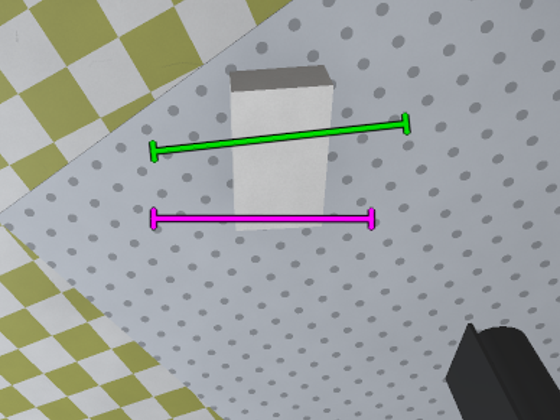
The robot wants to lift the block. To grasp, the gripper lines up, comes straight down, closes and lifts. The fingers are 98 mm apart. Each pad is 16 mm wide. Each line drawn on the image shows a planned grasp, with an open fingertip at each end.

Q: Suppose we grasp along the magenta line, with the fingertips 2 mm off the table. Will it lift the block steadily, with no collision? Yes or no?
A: No
